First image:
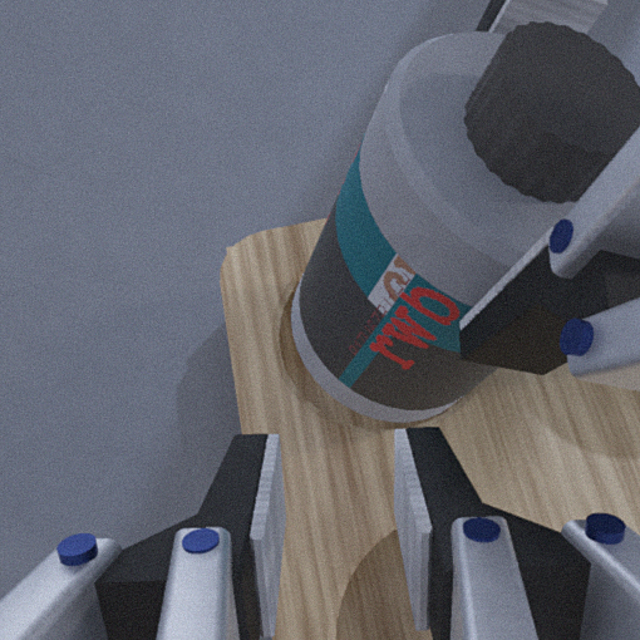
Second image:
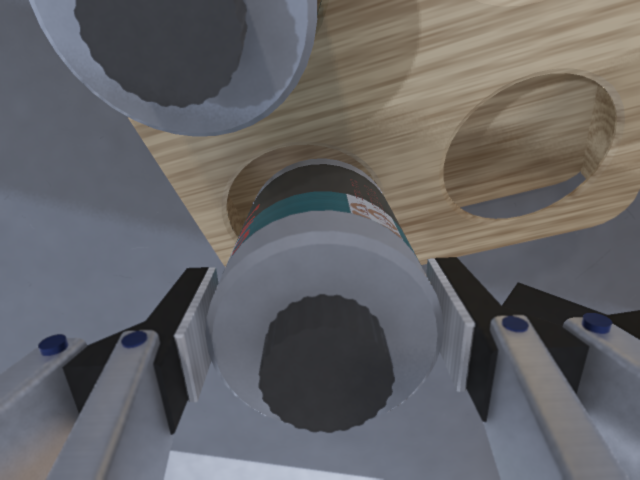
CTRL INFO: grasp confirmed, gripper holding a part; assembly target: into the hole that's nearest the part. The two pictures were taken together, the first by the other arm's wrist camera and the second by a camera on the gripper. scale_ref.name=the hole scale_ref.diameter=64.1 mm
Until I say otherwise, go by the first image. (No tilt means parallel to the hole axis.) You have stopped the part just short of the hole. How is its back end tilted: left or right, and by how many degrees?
Right, 20°
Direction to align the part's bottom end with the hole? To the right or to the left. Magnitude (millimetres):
0.5 mm left
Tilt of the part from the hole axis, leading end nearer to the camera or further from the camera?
nearer
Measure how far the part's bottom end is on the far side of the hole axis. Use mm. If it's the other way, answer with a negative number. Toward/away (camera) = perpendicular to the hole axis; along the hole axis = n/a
-6.1
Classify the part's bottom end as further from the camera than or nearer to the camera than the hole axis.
nearer
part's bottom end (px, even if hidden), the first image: [385, 332]
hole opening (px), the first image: [383, 328]
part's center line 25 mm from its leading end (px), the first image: [420, 286]
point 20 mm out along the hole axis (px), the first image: [384, 293]
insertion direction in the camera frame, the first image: [0.06, 0.37, 0.93]
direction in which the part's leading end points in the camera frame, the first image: [-0.28, 0.37, 0.89]
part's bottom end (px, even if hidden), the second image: [320, 227]
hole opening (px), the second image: [304, 214]
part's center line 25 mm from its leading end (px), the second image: [321, 253]
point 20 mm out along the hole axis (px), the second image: [305, 248]
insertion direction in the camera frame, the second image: [-0.05, -0.68, 0.73]
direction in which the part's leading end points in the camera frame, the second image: [-0.01, -0.40, 0.92]
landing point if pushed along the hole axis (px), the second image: [319, 212]
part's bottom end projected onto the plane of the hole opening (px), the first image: [384, 346]
